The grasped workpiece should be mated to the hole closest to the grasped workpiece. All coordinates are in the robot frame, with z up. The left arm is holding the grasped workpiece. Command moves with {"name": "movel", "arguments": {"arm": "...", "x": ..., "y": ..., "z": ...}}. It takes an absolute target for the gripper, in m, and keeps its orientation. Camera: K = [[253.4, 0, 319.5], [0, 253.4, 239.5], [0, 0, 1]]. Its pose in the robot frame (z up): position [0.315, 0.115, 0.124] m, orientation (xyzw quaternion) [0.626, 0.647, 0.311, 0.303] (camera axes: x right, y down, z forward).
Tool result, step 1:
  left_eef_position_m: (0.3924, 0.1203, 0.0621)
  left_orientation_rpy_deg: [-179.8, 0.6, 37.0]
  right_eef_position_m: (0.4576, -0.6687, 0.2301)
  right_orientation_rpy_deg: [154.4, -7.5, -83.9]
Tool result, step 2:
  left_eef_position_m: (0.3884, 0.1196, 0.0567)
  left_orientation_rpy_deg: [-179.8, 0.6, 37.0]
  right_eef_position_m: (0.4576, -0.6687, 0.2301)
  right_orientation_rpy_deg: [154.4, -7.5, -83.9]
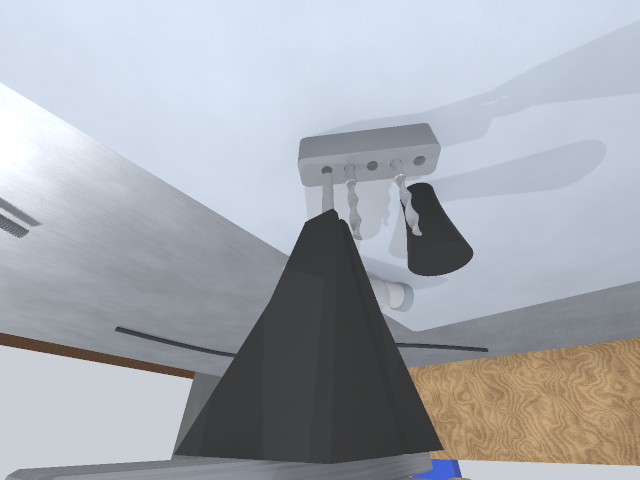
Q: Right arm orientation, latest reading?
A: [154.4, -7.5, -83.9]

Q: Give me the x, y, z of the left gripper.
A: (0.3884, 0.1196, 0.0567)

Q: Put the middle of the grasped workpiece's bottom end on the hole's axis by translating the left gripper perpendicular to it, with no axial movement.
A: {"name": "movel", "arguments": {"arm": "left", "x": 0.3908, "y": 0.1196, "z": 0.0567}}

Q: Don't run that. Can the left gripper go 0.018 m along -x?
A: {"name": "movel", "arguments": {"arm": "left", "x": 0.3704, "y": 0.1196, "z": 0.0567}}
